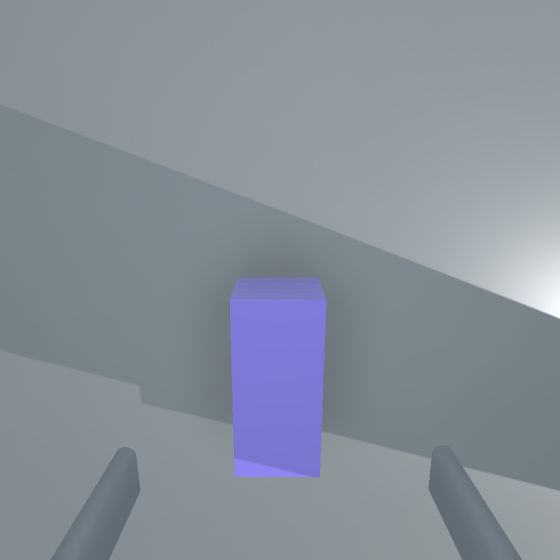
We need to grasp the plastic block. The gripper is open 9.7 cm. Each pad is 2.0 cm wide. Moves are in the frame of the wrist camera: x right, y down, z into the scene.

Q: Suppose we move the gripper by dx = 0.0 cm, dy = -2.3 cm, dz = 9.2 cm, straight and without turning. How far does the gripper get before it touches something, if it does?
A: About 9.0 cm
